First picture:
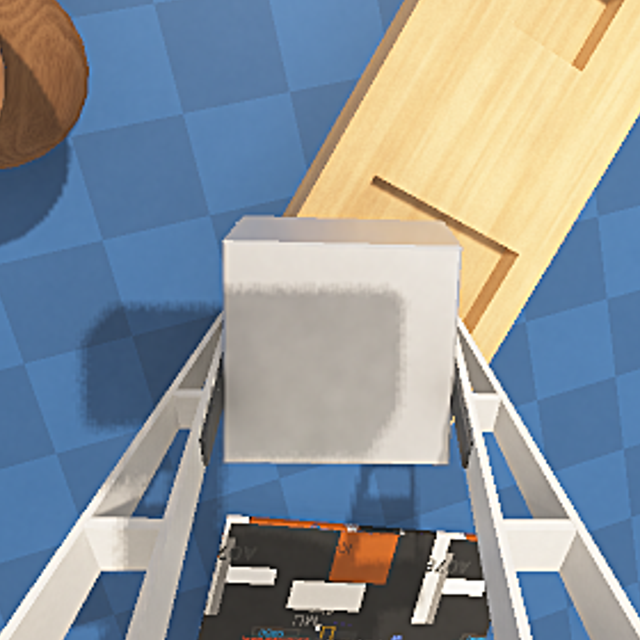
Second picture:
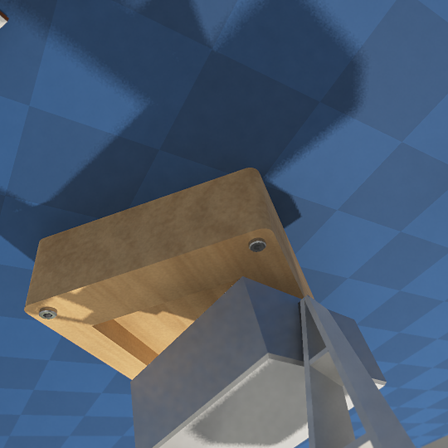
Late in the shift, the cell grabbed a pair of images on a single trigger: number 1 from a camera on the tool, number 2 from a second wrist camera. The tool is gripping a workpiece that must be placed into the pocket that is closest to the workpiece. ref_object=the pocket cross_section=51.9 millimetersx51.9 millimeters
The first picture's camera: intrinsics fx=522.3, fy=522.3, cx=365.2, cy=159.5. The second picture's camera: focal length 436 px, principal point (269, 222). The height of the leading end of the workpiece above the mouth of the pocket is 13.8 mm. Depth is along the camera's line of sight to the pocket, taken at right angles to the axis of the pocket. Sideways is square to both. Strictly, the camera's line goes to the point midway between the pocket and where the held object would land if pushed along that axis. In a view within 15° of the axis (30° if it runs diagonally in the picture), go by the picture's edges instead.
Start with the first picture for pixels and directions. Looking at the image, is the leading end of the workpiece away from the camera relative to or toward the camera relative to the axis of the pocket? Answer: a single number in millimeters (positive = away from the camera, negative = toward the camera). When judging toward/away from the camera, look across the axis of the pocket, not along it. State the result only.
-9.5

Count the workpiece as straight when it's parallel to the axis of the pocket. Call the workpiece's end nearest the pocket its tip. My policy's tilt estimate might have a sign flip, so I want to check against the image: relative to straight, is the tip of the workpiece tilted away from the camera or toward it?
The tip is tilted away from the camera.

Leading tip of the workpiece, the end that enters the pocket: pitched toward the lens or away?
Away

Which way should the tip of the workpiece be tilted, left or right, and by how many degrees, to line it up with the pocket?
Left, 6 degrees

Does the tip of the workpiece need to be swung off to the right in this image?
No.

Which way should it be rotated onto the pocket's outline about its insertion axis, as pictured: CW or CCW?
CW

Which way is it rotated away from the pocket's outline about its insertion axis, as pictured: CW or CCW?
CCW
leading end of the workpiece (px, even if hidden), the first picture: (341, 312)
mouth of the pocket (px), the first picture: (405, 291)
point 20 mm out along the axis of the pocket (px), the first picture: (424, 322)
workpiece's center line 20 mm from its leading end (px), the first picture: (340, 349)
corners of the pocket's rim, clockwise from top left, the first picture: (375, 174), (519, 254), (433, 397), (285, 330)
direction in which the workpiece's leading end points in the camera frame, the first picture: [-0.03, -0.13, 0.99]
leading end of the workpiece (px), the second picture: (247, 346)
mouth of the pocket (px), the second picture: (200, 335)
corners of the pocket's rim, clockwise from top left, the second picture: (91, 326), (245, 277), (287, 343), (166, 379)
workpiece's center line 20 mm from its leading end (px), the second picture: (265, 407)
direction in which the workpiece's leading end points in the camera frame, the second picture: [-0.29, -0.67, 0.69]
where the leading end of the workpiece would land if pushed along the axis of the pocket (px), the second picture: (241, 308)
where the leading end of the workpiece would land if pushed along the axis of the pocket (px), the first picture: (335, 291)
